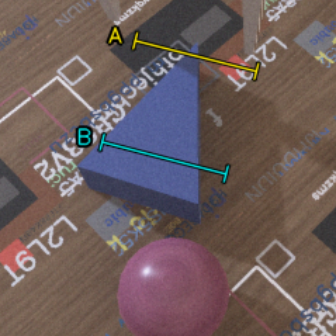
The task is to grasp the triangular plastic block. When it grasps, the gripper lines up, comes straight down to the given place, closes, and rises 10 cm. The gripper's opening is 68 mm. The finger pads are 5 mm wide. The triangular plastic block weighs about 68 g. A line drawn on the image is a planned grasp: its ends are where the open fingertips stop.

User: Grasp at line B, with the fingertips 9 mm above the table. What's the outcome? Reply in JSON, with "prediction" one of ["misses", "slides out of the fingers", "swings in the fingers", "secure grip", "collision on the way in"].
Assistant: {"prediction": "secure grip"}
